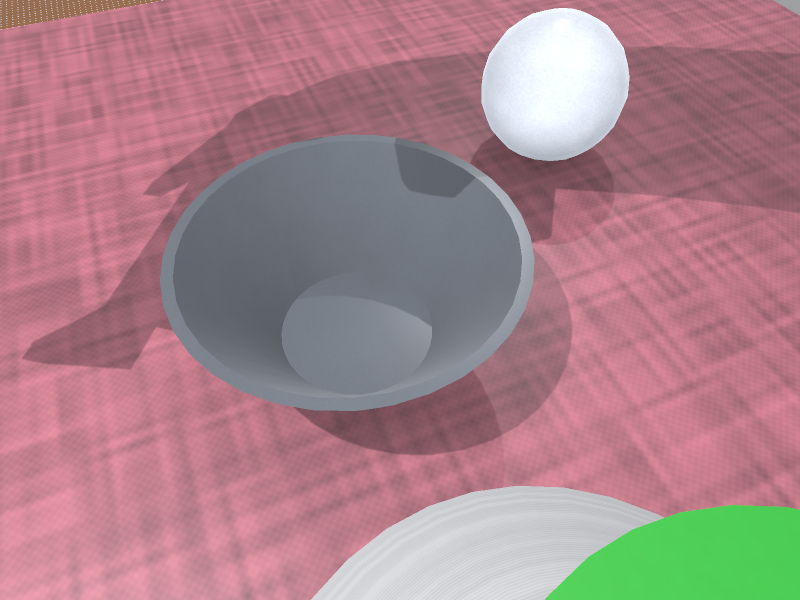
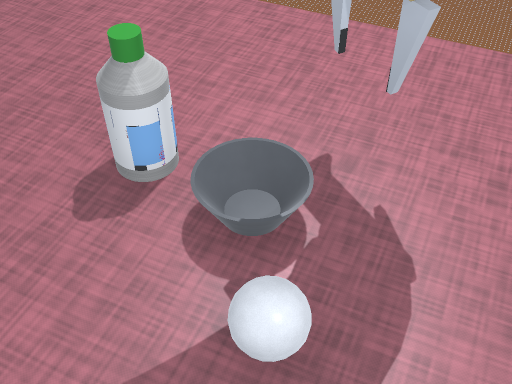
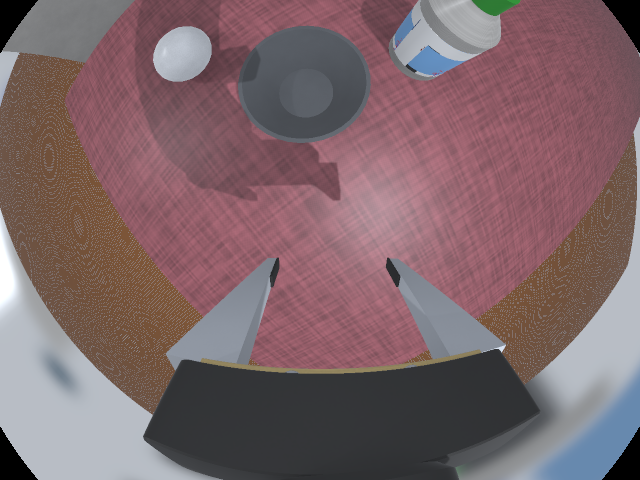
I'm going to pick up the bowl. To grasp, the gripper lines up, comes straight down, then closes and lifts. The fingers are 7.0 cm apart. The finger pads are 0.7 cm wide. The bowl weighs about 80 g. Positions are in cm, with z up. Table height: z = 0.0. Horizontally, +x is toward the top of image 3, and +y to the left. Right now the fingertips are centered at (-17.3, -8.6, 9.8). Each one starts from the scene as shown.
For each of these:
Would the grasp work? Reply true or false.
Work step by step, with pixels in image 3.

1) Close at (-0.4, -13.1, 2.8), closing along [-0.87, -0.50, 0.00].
Open fingertips: (359, 22) and (399, 82)
Their height above the table: 2.8 cm
Way in: clear.
Between the pads: nothing. They close 2.0 cm to the side of it.
Answer: false

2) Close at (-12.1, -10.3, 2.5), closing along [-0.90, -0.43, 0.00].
Open fingertips: (331, 136) and (363, 206)
Their height above the table: 2.5 cm
Way in: a finger hits the bowl at (328, 134).
Answer: false
